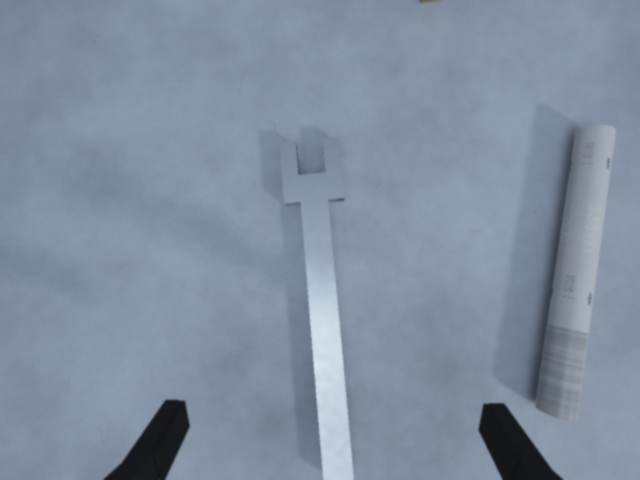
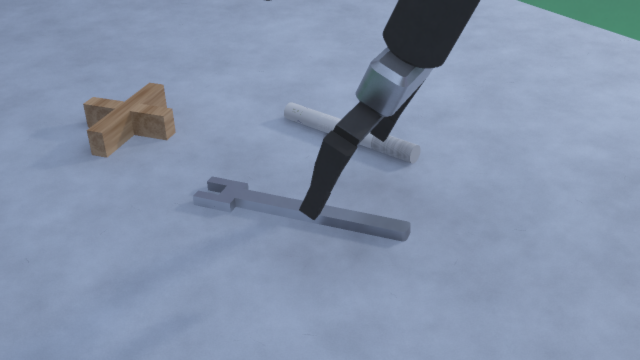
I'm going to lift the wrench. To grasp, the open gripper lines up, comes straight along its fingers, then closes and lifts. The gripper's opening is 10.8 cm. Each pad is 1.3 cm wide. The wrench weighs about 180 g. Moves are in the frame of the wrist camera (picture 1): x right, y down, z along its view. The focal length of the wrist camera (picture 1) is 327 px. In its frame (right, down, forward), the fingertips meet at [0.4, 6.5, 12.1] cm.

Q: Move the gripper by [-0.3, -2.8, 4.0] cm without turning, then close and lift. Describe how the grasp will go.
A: It's held firmly, and lifts cleanly.
